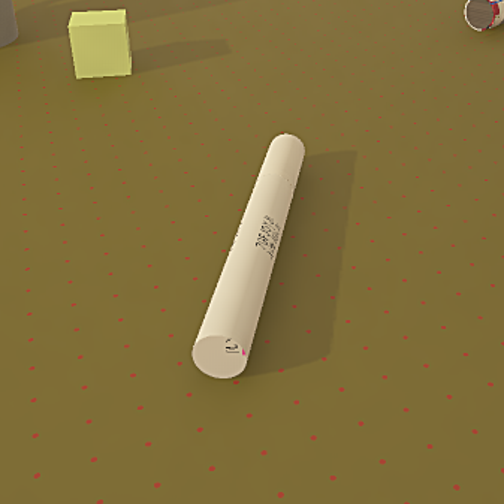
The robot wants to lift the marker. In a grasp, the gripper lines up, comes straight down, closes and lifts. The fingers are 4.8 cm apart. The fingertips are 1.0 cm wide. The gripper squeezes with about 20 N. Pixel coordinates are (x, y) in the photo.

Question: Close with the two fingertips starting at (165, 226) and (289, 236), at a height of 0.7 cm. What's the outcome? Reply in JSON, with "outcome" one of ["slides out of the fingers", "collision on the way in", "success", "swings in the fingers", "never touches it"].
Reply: {"outcome": "success"}
